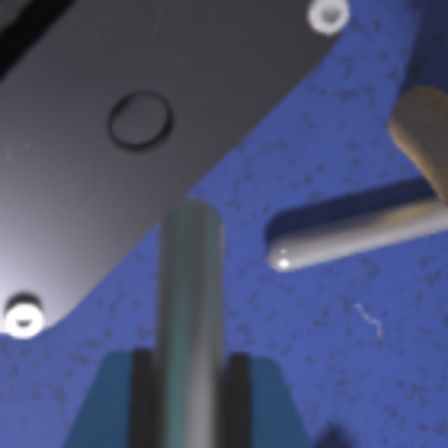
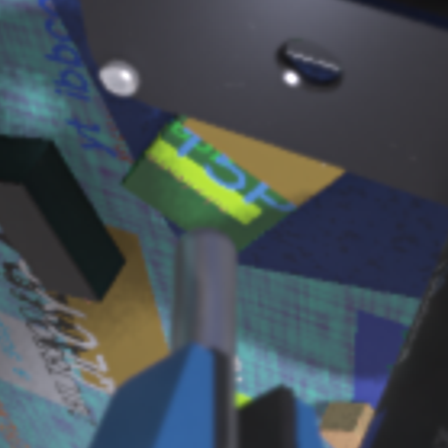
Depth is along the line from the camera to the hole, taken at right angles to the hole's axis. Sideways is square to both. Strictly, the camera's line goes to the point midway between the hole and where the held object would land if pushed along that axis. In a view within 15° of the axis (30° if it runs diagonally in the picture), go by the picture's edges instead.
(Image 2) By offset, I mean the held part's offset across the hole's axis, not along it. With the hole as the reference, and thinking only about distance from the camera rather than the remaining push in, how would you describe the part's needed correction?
Closer to the camera
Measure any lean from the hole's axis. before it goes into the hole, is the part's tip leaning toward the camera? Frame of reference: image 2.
no
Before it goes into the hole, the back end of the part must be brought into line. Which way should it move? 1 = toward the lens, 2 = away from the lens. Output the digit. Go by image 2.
2
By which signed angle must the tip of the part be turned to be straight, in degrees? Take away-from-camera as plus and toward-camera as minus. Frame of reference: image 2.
-14.4°
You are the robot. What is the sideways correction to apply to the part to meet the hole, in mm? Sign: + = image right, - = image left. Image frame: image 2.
+1 mm
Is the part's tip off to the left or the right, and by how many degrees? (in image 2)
The left, 21.4°
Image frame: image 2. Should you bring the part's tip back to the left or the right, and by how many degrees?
The right, 21.4°
